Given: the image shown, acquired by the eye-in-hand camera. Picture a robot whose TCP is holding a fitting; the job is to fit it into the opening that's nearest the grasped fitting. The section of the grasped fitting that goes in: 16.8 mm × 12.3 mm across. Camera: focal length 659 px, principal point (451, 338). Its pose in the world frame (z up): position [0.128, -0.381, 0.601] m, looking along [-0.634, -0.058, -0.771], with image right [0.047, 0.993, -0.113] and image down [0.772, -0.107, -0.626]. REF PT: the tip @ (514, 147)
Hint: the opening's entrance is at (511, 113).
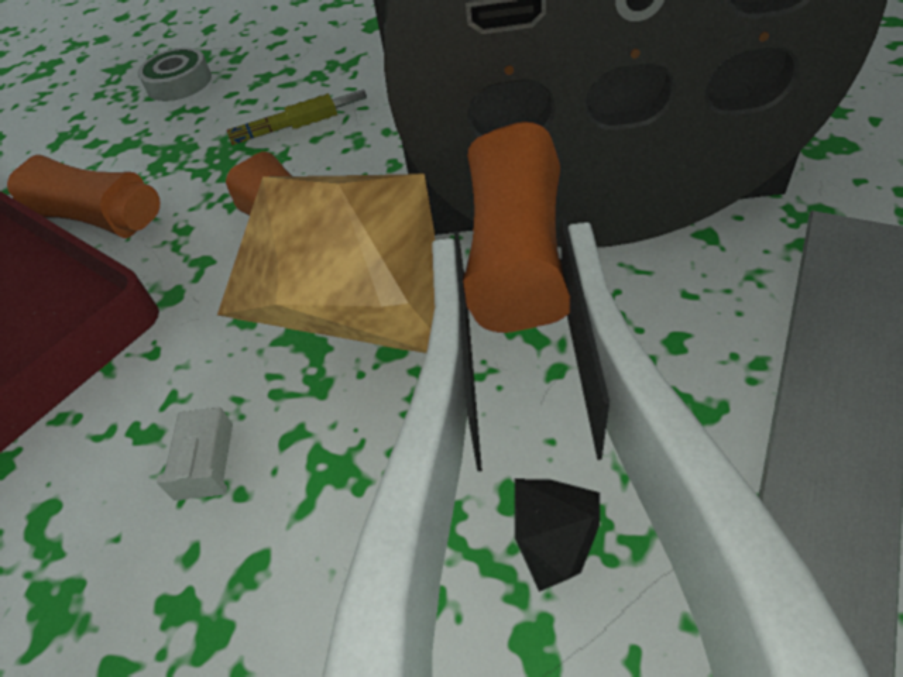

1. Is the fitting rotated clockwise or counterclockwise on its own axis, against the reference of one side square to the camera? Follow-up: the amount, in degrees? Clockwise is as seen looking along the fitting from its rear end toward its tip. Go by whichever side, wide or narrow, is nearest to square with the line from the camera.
17 degrees counterclockwise

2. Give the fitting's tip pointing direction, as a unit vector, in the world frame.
[-1.00, 0.10, 0.01]

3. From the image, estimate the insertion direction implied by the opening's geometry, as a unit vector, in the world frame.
[-1.00, 0.00, 0.00]

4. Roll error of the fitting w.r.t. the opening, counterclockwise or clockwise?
Counterclockwise

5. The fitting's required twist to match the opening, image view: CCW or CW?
CW

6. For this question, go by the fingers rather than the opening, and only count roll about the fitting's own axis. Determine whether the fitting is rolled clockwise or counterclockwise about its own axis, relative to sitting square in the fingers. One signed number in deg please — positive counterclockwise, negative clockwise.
15

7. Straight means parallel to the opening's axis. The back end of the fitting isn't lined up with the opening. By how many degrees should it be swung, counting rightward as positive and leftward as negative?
+6°

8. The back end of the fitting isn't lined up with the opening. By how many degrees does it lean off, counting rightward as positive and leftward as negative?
-6°

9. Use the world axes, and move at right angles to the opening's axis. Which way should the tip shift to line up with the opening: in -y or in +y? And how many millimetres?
0.3 mm +y

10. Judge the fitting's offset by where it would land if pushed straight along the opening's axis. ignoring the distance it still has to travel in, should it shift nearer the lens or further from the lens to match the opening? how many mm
nearer the lens, 3.6 mm

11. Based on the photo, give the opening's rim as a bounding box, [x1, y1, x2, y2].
[470, 83, 551, 141]

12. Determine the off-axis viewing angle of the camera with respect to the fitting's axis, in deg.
35

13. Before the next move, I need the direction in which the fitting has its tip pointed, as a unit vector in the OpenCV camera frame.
[0.05, -0.78, 0.62]

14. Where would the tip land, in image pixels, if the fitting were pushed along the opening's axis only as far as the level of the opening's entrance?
(510, 127)
